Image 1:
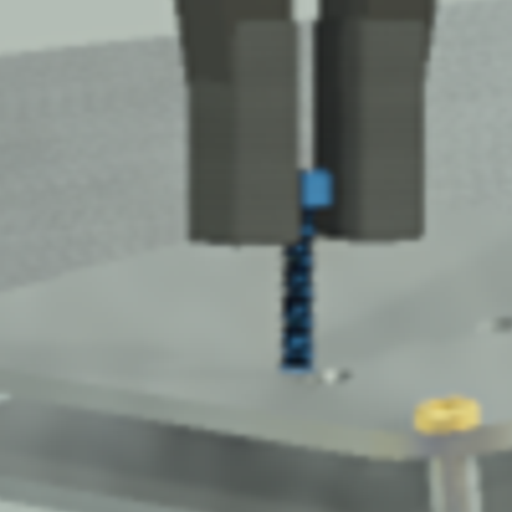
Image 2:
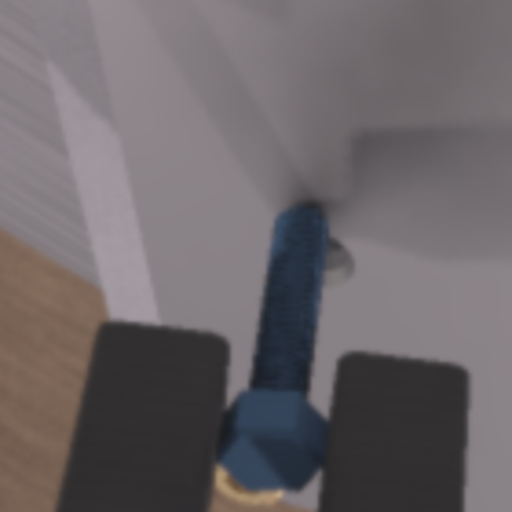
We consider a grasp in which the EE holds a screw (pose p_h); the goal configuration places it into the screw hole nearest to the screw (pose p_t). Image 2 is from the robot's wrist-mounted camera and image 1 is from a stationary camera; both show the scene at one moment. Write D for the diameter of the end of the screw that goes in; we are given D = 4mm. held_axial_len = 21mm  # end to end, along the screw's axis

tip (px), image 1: x=297, y=370
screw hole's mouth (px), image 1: x=325, y=378
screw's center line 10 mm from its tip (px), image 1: x=297, y=274
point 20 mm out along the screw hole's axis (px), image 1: x=304, y=189
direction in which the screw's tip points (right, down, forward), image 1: [0.00, 1.00, 0.08]
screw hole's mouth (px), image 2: x=313, y=258
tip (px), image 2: x=301, y=225
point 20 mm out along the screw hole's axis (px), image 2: x=230, y=487
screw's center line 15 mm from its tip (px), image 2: x=278, y=393
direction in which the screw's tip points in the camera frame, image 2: [0.07, -0.73, 0.68]
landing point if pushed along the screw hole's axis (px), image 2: x=303, y=220
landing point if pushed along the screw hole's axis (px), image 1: x=297, y=375

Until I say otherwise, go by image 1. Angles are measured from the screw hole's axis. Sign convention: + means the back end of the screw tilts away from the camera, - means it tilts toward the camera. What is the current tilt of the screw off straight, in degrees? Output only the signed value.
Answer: +8

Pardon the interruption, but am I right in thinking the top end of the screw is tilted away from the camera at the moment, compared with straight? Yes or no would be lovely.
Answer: Yes

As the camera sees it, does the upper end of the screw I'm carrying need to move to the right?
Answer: No

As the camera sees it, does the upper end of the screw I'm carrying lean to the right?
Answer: Yes

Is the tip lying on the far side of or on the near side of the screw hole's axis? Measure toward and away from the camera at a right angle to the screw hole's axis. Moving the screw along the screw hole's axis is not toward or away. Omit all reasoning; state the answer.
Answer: far side

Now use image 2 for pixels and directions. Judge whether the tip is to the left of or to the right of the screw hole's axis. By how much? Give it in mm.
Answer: 2 mm left
